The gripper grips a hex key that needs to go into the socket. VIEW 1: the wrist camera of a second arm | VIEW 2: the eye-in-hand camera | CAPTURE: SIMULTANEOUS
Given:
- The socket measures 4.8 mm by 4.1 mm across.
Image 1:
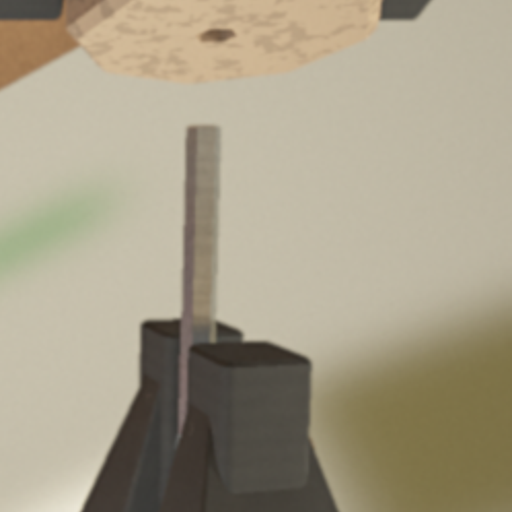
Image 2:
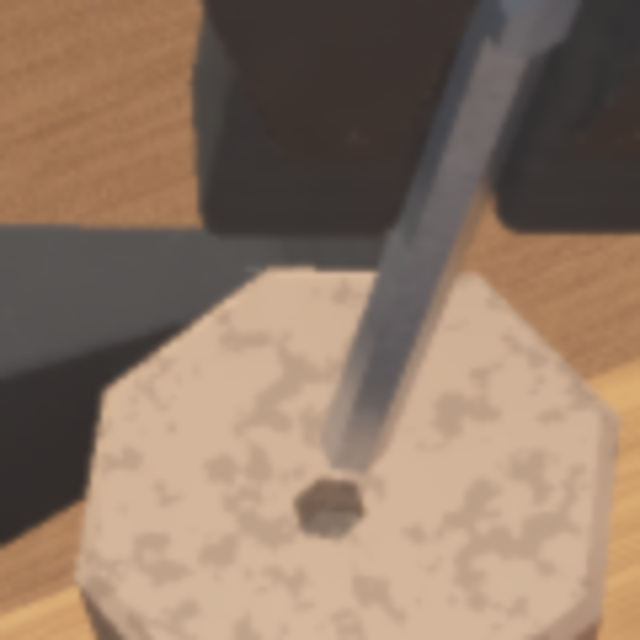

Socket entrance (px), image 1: (216, 35)
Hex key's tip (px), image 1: (203, 125)
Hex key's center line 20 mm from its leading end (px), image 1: (199, 302)
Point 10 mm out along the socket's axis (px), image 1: (219, 122)
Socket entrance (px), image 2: (329, 508)
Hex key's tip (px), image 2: (351, 448)
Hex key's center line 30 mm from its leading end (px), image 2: (479, 106)
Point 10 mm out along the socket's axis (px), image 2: (324, 433)
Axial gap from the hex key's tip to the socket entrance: 10.0 mm
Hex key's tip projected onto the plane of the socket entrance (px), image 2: (354, 522)
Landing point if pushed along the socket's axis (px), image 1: (200, 39)

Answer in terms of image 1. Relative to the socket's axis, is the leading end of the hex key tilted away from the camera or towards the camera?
Towards

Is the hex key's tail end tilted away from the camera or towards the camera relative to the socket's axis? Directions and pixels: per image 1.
Away

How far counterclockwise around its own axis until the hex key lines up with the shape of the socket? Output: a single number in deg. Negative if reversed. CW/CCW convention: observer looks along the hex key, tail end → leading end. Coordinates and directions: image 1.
-3

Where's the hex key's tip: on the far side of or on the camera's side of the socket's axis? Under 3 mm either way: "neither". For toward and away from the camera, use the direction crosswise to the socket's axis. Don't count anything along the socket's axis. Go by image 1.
neither

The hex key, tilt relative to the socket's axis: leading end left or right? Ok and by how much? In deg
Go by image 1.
Right, 3°

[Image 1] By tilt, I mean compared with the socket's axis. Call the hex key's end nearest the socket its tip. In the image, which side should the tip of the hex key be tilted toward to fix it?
Left

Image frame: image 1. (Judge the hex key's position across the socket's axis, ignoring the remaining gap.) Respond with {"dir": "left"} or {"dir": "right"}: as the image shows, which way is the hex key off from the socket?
{"dir": "left"}
